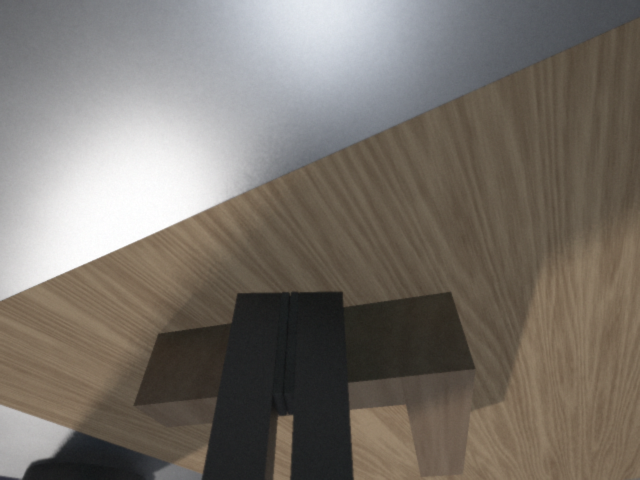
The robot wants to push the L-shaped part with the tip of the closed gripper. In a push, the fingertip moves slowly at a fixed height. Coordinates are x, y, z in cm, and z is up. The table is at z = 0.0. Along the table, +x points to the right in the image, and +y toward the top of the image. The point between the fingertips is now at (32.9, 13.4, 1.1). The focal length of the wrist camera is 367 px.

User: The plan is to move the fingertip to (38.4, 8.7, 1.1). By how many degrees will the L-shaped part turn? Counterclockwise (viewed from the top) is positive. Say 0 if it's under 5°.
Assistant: -16

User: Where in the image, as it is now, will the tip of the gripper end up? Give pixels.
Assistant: (440, 373)

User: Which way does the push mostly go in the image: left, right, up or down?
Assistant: right

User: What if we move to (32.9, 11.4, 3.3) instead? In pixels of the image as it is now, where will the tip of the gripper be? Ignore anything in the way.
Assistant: (291, 406)

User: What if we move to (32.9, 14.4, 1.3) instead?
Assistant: (289, 287)

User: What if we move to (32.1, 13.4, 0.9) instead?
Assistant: (265, 299)

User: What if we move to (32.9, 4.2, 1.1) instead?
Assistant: (302, 416)

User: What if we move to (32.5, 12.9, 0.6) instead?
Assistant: (281, 300)
